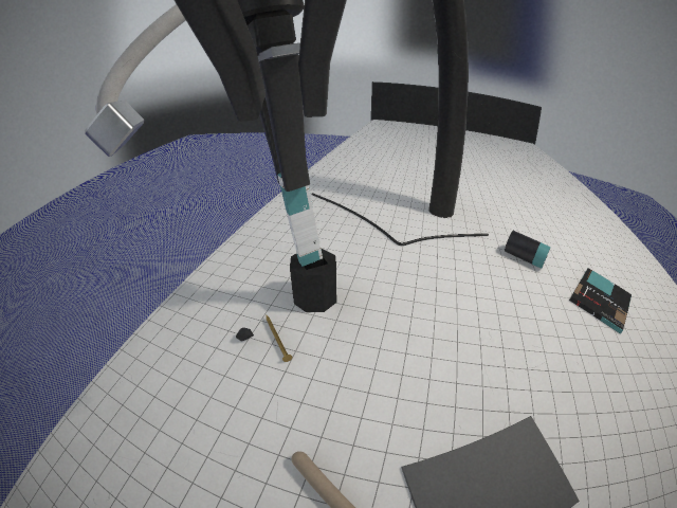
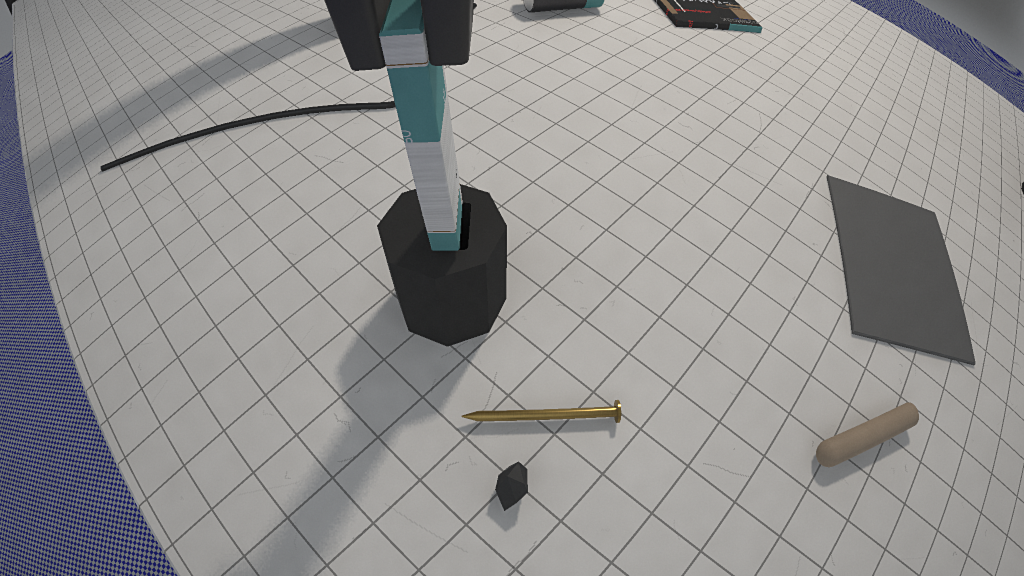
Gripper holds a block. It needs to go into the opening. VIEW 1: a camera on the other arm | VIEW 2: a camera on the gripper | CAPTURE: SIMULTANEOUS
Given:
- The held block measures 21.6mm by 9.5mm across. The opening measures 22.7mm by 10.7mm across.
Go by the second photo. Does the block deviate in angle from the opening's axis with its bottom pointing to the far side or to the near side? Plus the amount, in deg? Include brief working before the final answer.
Bottom at [447, 225]
50 mm back along its center line: [428, 125]
If it were straight, that would be at [434, 110]
The difference has a component of 13.5 px to the near side
At about 2.07 px/mm, that's 13.5 / 2.07 = 6.5 mm
Its top leans asin(6.5 / 50) = 7° that way, so its bottom points to the far side
So: 7° to the far side

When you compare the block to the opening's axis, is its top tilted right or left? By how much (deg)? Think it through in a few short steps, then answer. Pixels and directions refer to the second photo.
Bottom at [447, 225]
50 mm back along its center line: [428, 125]
If it were straight, that would be at [434, 110]
The difference has a component of 7.4 px left
At about 3.56 px/mm, that's 7.4 / 3.56 = 2.1 mm
Its top leans asin(2.1 / 50) = 2° that way, so its bottom points right
So: 2° left

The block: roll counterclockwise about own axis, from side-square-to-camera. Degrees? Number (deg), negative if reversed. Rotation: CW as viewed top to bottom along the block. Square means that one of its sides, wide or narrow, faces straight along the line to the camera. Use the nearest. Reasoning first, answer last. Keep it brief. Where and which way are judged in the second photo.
Across its bottom, its midline runs from [436, 225] to [458, 225]
Square to the camera, that would run from [436, 227] to [458, 223]
So it's rolled about 13° clockwise
So: -13

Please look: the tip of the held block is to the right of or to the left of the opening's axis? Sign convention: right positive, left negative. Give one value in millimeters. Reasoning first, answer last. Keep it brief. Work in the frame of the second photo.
Bottom at [447, 225], opening at [455, 225]
Gap along the axis ≈ 3.5 mm
Pushed straight in, it lands at [448, 232]
Its miss has a component of 7.3 px left
Scale that way ≈ 2.78 px/mm
Offset = 7.3 / 2.78 = 2.6 mm
So: -2.6

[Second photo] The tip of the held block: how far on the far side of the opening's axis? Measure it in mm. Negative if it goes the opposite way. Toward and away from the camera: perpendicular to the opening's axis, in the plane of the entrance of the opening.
-2.9

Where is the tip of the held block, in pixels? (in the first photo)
[310, 260]

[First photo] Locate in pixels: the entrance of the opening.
[315, 263]

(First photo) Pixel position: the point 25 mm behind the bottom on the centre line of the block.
[306, 238]

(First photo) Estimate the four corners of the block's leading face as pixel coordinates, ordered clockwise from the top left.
[299, 262], [318, 254], [322, 258], [302, 266]

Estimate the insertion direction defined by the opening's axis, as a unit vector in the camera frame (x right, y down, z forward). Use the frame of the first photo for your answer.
[-0.01, 0.84, 0.54]

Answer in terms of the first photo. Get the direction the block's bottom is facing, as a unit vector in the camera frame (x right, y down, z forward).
[0.12, 0.81, 0.57]

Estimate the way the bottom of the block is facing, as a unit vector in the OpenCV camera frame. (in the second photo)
[0.00, 0.45, 0.89]

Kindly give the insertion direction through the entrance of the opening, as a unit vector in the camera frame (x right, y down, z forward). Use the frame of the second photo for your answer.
[-0.02, 0.57, 0.82]

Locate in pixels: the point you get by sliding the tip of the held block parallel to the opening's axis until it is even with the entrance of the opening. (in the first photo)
[311, 263]

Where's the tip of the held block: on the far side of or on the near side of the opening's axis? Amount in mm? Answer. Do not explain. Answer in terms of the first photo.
0.9 mm to the far side

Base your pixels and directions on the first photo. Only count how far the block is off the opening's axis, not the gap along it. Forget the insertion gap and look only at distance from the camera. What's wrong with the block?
Too far from the camera.
